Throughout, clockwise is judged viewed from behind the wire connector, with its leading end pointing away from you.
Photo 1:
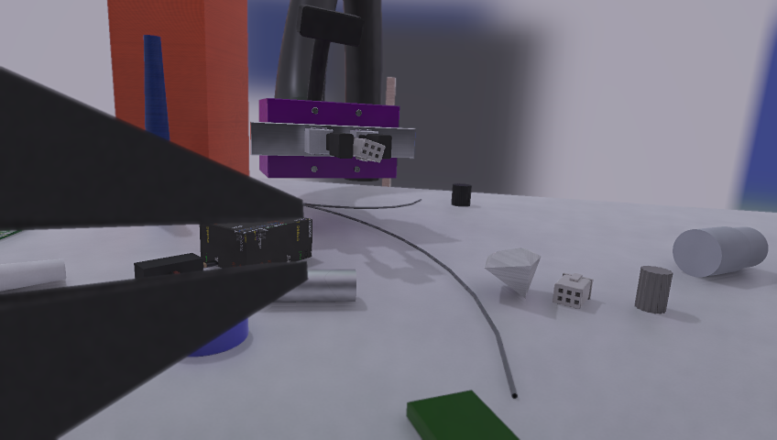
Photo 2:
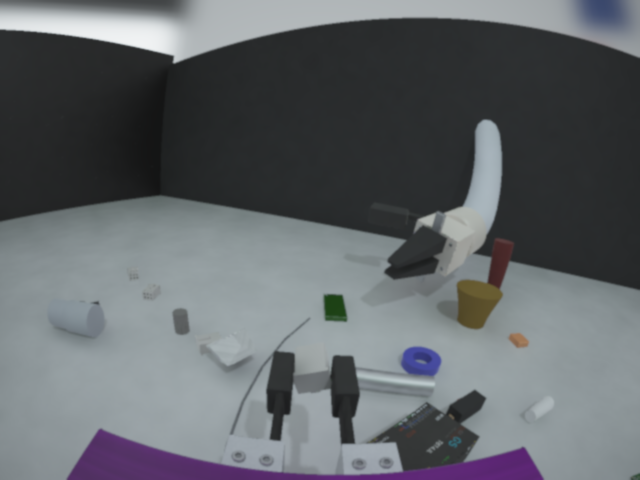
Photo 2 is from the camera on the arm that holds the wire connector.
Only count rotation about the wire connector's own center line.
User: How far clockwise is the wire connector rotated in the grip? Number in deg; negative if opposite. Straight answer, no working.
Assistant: -17
